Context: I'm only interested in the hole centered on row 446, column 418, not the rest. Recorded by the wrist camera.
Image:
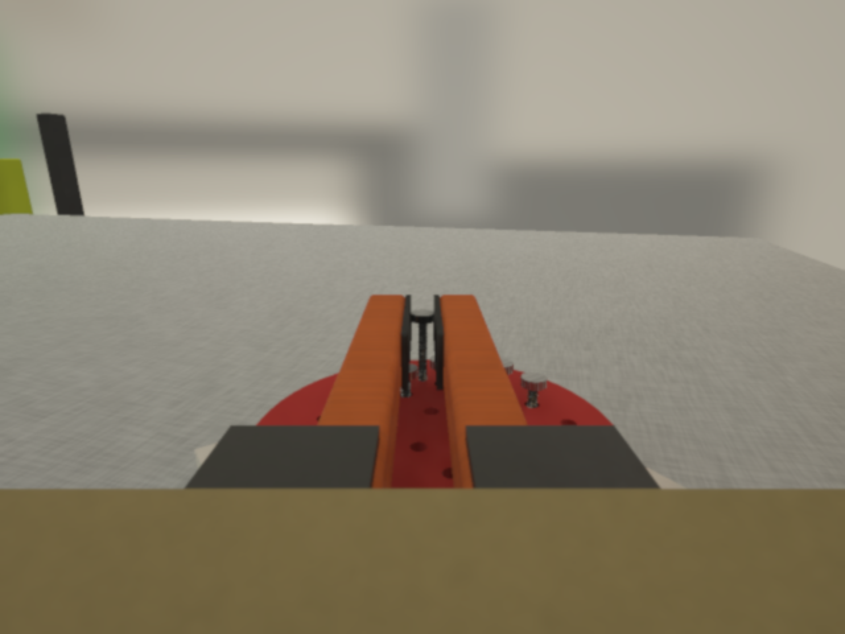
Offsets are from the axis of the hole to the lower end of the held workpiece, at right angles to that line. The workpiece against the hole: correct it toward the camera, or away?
toward the camera
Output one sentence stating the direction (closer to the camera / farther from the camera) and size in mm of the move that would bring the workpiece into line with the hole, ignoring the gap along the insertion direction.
Move it 37.2 mm closer to the camera.
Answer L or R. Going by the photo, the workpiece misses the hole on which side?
R
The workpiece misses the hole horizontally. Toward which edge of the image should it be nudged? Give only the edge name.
left
